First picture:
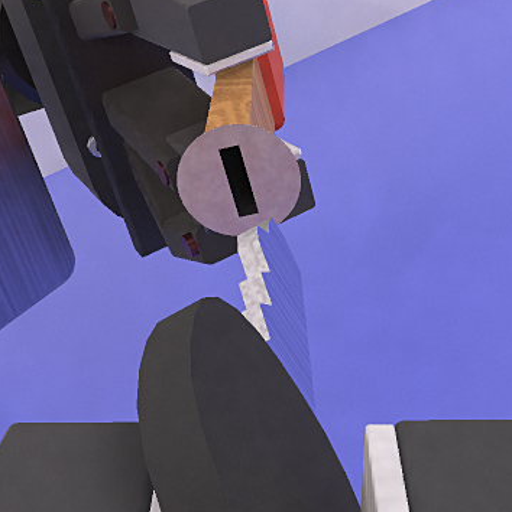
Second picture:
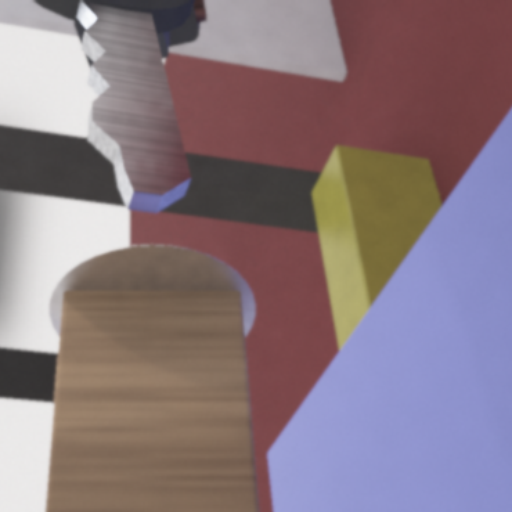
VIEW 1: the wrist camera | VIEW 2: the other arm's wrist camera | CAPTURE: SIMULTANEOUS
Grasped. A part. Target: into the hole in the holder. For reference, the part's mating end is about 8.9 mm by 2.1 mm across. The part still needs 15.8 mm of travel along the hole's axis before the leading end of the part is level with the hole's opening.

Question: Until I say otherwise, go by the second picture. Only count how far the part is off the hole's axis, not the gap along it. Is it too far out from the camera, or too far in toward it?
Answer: Too far out from the camera, 4.1 mm.
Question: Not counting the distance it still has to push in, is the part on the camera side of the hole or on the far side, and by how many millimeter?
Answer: On the far side, 4.1 mm.
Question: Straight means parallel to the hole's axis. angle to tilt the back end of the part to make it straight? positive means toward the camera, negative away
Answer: +3.0°
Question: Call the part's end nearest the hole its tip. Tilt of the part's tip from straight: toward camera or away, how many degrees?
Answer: Toward, 3.0°
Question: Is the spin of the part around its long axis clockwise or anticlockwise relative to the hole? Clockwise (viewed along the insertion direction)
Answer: anticlockwise
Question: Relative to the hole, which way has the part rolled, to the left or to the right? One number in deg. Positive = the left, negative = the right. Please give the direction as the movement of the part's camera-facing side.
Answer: -16.0
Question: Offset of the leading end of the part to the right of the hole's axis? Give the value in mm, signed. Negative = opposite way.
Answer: -0.6
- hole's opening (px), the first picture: (239, 181)
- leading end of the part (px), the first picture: (269, 232)
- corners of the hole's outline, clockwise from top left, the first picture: (218, 149), (238, 144), (258, 212), (239, 217)
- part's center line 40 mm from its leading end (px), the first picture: (274, 465)
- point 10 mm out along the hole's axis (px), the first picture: (235, 219)
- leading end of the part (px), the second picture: (145, 202)
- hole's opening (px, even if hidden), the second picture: (152, 315)
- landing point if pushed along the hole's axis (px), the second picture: (143, 348)
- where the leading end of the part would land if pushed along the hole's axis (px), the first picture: (270, 169)
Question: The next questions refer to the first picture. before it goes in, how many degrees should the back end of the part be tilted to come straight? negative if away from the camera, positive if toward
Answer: -7.8°
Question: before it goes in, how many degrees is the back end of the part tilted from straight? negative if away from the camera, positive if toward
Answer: +7.8°
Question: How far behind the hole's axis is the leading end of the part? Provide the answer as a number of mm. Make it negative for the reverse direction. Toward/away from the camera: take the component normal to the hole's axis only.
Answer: -1.8
